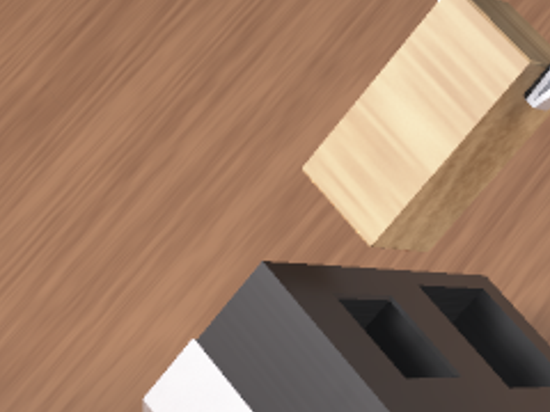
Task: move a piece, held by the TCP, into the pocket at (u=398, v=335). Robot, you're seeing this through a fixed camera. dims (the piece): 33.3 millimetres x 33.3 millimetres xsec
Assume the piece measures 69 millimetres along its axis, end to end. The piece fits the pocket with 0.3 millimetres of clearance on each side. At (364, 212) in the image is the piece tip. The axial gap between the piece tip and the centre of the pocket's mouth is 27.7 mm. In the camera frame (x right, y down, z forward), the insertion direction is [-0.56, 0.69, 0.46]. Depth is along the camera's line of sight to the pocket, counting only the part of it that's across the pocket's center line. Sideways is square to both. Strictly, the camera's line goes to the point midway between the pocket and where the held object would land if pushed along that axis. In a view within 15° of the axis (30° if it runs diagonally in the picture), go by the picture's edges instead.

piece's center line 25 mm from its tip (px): (418, 148)
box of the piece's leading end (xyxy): [303, 171, 423, 251]
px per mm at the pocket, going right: 3.3
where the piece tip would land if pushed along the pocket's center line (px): (307, 279)
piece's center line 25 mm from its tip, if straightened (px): (418, 148)

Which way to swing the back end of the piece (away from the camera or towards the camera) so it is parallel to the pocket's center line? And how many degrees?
0°
